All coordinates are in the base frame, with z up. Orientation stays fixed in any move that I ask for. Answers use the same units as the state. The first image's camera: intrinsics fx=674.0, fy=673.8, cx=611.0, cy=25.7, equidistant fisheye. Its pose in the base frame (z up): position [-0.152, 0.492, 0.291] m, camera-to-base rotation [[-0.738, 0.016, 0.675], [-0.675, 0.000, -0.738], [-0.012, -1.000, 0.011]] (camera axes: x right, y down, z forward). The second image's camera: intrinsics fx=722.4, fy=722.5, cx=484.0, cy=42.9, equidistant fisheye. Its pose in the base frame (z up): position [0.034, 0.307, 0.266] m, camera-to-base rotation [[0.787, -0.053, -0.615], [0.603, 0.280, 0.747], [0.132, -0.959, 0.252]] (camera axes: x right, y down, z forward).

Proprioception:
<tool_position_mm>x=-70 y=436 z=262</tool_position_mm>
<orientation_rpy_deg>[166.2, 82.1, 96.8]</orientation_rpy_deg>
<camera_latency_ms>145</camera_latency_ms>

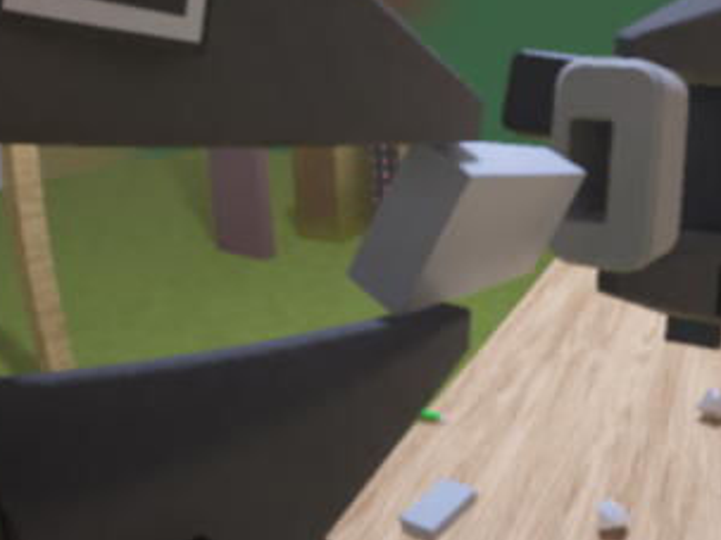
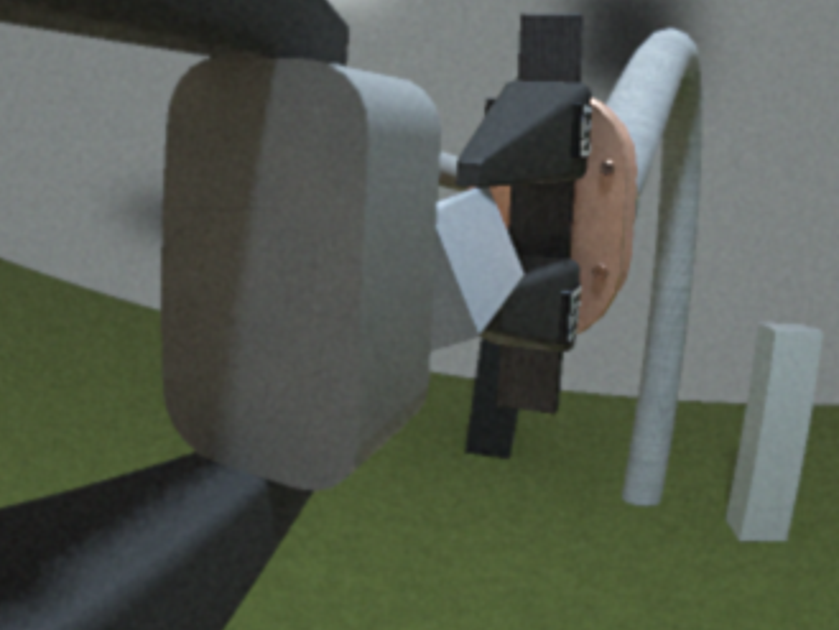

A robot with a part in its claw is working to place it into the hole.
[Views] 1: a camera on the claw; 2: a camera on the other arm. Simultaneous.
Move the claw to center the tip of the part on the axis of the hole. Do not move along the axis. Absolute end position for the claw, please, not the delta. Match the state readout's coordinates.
x=-70 y=435 z=269
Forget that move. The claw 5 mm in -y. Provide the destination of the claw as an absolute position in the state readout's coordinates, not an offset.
x=-70 y=431 z=262
